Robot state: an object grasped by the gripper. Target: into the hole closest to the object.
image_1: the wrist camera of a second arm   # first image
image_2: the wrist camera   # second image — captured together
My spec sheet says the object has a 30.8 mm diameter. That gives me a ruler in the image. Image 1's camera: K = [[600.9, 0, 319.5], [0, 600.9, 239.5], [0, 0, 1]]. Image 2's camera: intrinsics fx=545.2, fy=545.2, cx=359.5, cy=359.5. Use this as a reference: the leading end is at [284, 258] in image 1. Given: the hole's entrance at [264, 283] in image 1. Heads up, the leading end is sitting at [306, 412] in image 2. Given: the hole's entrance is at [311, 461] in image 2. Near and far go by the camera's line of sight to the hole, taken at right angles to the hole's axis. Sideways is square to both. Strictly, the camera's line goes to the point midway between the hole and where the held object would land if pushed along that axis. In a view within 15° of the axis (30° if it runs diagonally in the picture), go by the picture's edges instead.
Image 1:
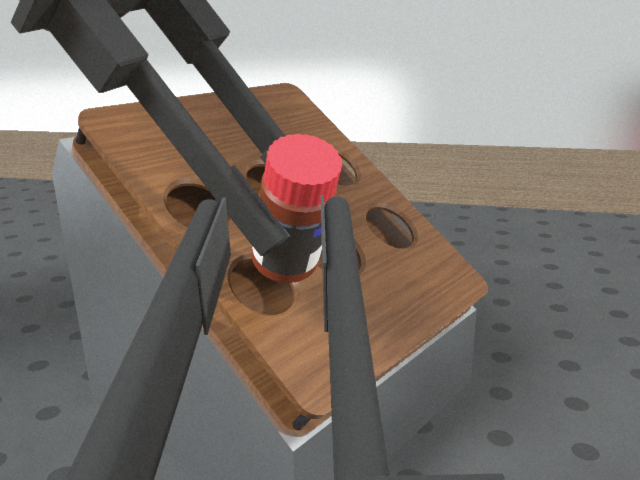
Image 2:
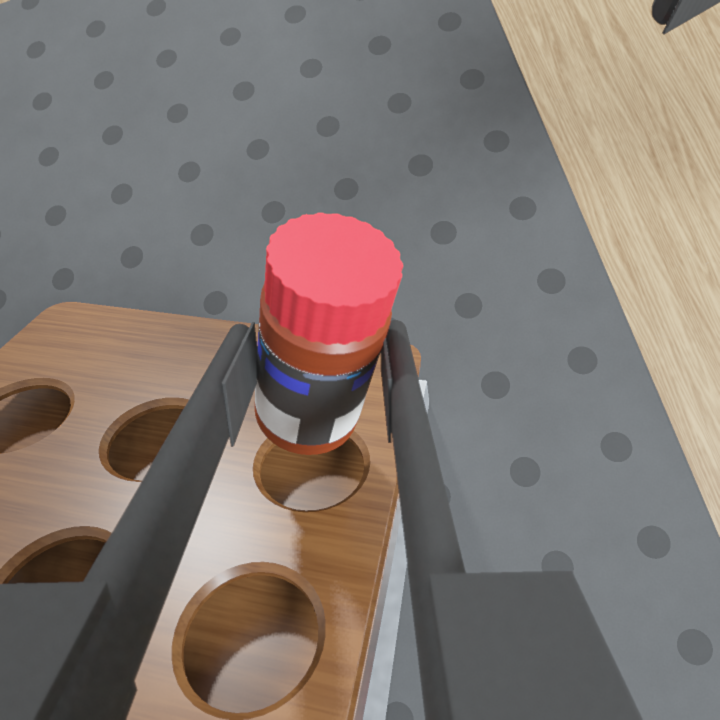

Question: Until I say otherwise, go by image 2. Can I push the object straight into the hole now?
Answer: No. Swing the object's back end 9.5° left and 12.8° farther from the camera, pivoting on its leading end. Move the object 0.17 cm closer to the camera. Then slide it straight in.
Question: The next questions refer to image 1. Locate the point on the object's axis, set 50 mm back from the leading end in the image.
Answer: [300, 180]
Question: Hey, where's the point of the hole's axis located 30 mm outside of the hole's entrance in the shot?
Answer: [289, 244]
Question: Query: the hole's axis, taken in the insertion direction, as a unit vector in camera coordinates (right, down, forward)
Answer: [-0.43, 0.64, 0.64]
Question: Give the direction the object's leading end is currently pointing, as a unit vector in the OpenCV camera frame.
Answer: [-0.17, 0.65, 0.74]
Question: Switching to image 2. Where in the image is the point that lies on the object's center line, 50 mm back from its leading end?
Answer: [328, 295]
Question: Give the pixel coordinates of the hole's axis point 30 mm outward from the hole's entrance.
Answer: [303, 395]
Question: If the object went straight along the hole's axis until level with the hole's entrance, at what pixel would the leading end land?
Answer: [311, 457]
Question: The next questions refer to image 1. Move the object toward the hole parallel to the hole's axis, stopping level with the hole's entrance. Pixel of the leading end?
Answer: [267, 285]
